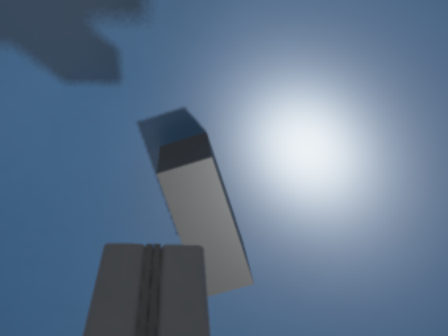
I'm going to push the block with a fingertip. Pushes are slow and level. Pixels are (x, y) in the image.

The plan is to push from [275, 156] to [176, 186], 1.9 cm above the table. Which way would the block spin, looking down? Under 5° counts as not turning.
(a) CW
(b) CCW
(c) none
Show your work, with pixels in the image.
In the image, it goes mostly left.
The center of mass is at [204, 211]. Projected to the push's height, it's at [205, 218].
The push's line passes above the center of mass.
Pushing left, above the center of mass, turns it counterclockwise.
Answer: b
